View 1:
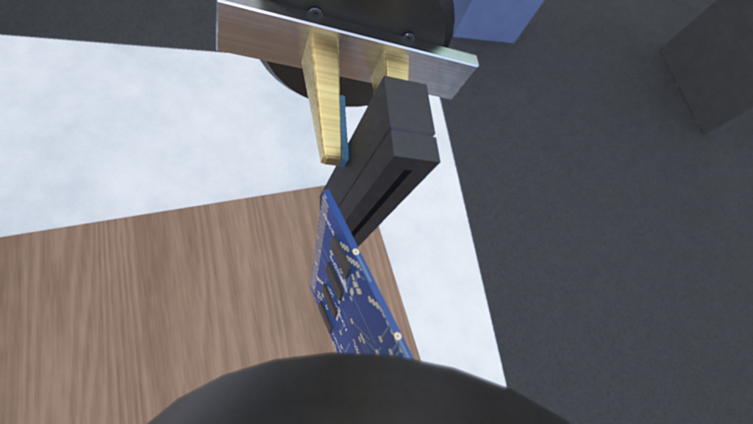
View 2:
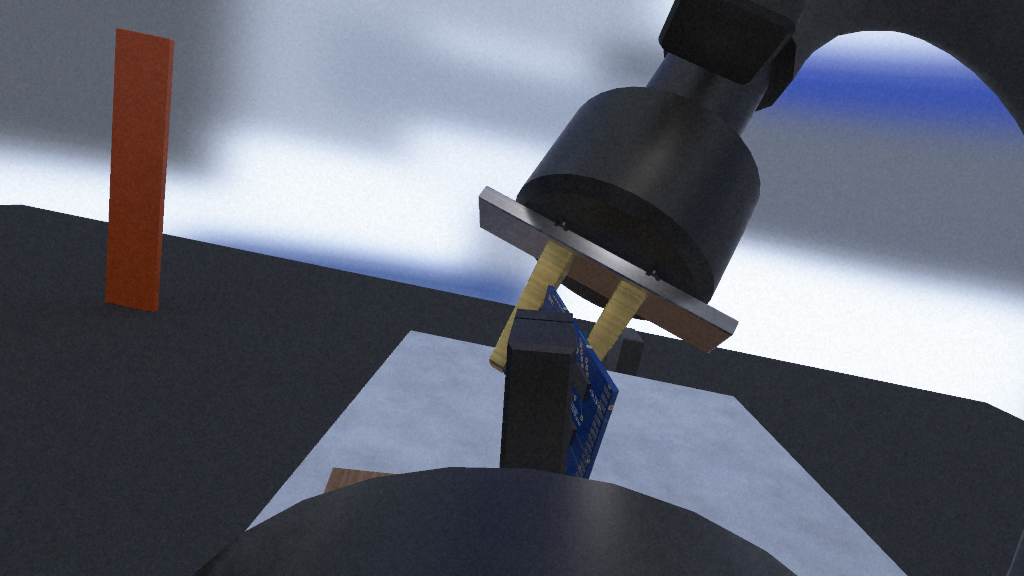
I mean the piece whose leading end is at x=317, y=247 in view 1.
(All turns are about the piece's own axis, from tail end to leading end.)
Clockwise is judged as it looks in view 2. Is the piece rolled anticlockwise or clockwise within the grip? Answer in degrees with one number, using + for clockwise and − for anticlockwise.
-14
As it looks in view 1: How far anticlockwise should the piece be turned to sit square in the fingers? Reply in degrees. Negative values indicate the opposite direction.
14
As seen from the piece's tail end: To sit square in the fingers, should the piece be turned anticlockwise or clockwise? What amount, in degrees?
14° anticlockwise
